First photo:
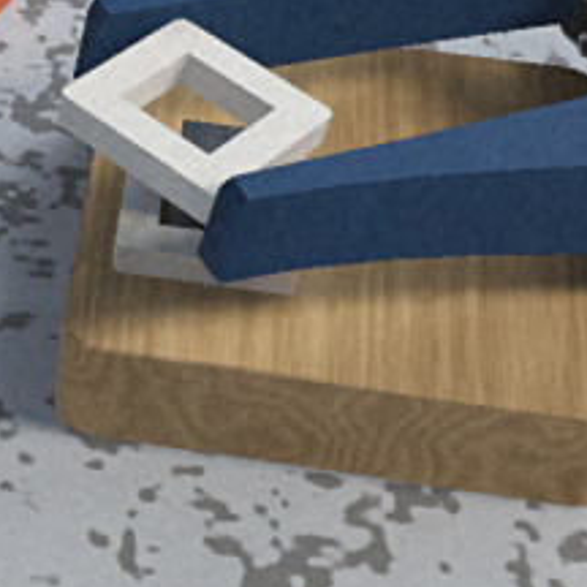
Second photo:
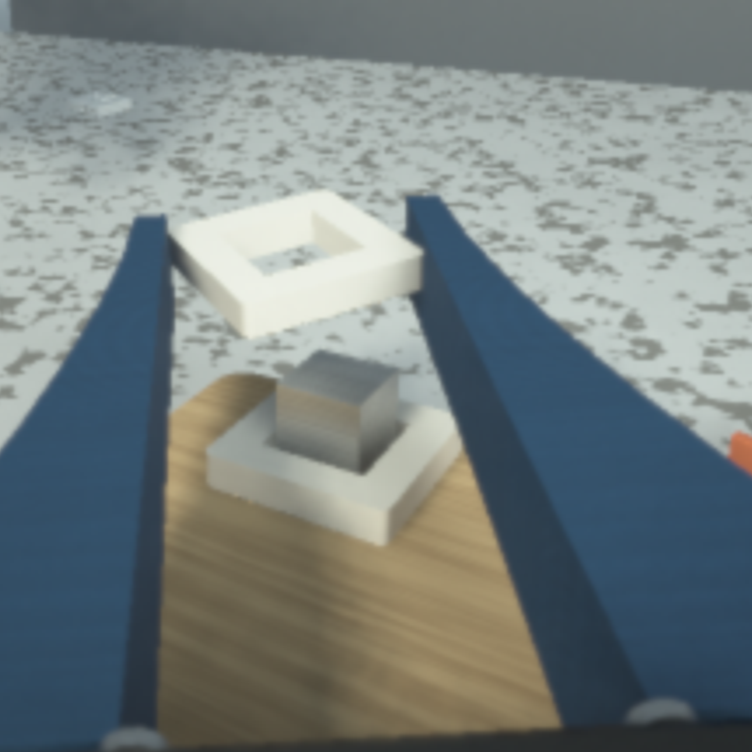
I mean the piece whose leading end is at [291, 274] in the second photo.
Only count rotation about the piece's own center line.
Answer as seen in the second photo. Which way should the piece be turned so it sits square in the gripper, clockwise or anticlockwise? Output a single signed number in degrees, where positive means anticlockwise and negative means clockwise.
-24
